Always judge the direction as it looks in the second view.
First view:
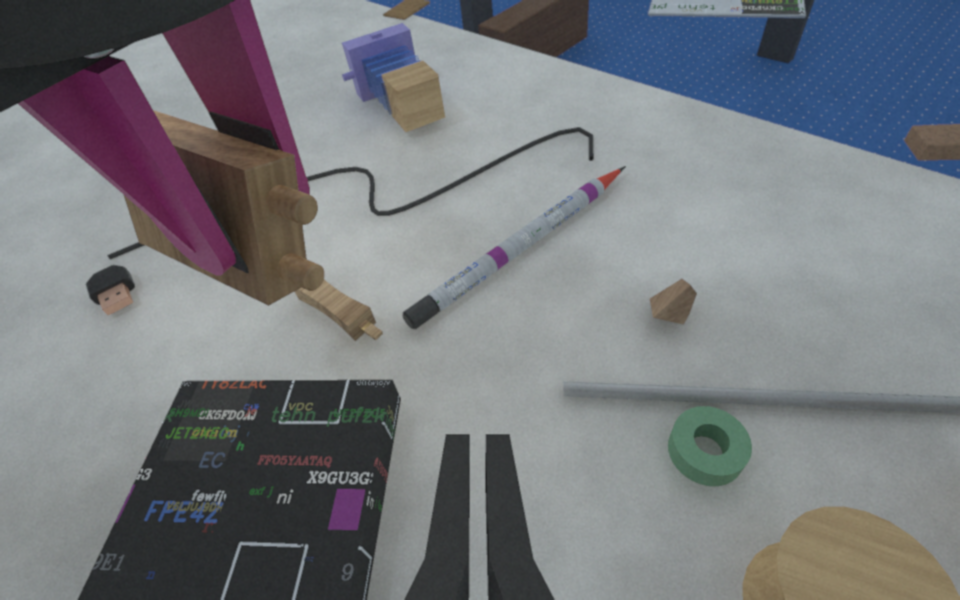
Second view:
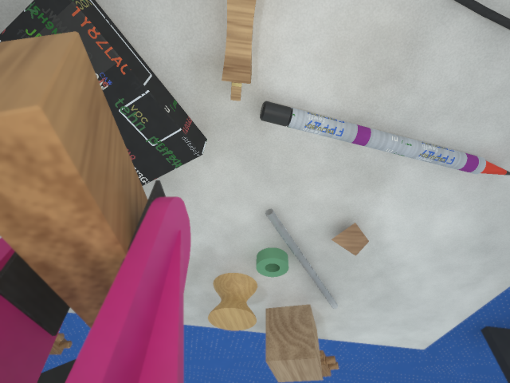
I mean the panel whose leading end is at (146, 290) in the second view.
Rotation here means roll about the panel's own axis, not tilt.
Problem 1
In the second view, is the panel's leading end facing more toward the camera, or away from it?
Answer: Away
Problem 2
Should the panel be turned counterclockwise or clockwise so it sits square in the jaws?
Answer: Clockwise
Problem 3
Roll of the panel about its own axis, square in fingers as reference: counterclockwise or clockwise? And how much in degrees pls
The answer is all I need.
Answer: Counterclockwise, 19°
